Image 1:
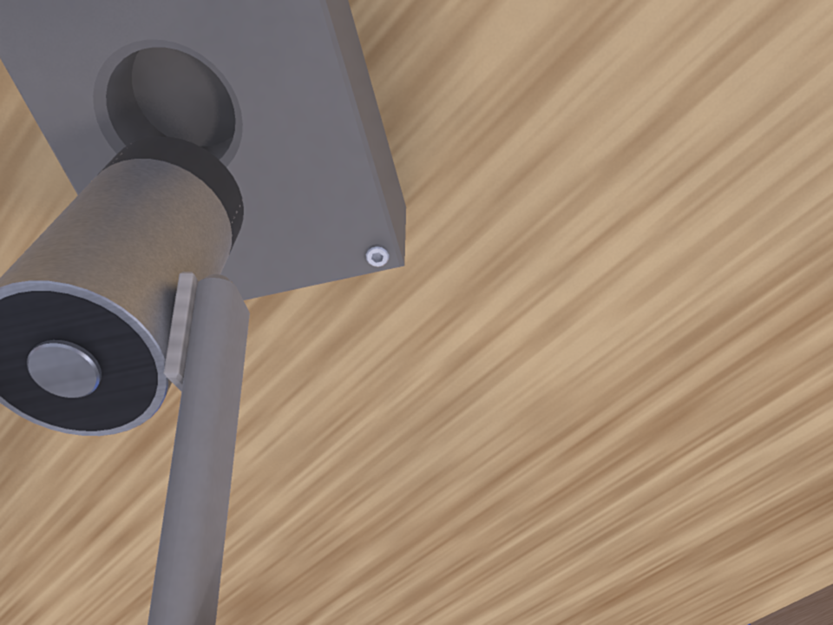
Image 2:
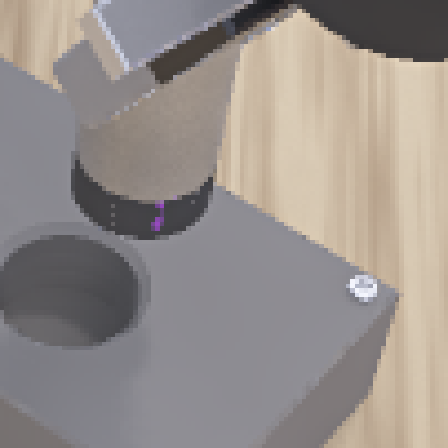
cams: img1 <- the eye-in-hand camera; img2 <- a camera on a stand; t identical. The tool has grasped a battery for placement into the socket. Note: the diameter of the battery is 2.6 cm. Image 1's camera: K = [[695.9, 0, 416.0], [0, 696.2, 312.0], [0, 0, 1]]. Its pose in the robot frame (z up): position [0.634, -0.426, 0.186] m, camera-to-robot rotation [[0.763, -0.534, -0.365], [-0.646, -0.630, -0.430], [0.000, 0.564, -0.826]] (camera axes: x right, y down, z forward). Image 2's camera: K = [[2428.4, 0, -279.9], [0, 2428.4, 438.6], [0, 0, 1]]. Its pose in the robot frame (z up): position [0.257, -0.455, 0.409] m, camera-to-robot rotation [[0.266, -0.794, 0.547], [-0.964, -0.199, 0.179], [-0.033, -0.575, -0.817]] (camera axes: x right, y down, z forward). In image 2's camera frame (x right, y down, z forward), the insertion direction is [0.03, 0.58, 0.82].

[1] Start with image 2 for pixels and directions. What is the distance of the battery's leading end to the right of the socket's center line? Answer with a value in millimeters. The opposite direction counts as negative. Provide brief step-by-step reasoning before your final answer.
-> Tip at [140, 186], socket at [68, 284]
Gap along the axis ≈ 29.3 mm
Pushed straight in, it lands at [124, 285]
Its miss has a component of 55.5 px to the right
Scale that way ≈ 5.16 px/mm
Offset = 55.5 / 5.16 = 10.8 mm
So: 10.8
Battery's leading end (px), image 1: [175, 201]
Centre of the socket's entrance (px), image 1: [168, 116]
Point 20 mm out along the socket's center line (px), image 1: [138, 149]
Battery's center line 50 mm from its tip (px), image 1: [66, 366]
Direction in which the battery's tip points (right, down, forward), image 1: [0.00, -0.56, 0.83]
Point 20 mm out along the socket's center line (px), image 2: [77, 217]
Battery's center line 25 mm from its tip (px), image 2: [156, 93]
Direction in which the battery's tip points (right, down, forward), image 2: [0.03, 0.58, 0.82]
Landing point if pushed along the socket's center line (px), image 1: [212, 145]
